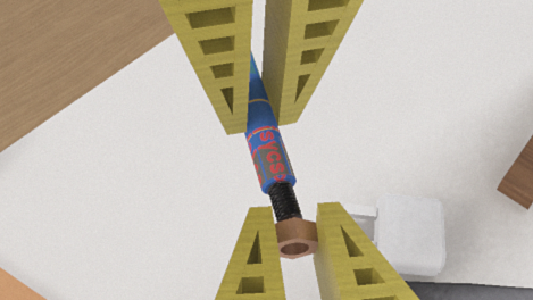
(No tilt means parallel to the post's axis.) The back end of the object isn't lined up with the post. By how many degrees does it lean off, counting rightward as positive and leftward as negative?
-11°
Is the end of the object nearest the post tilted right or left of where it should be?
right
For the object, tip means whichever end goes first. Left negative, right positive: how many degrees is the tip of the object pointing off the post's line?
11°
